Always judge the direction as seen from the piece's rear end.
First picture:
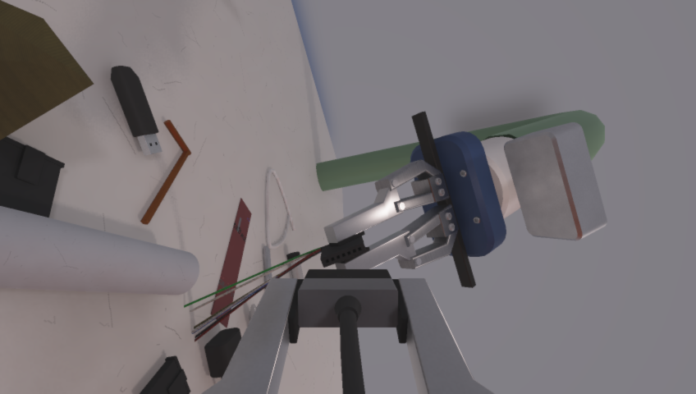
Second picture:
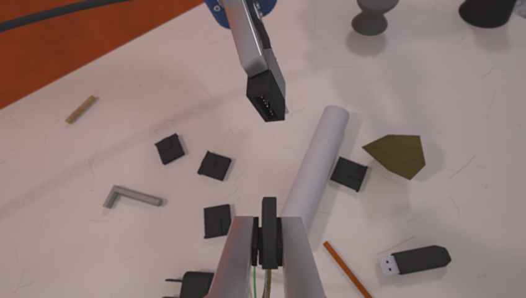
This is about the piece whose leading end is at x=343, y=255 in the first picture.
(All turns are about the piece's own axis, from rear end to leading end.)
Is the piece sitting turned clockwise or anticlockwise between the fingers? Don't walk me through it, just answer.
clockwise
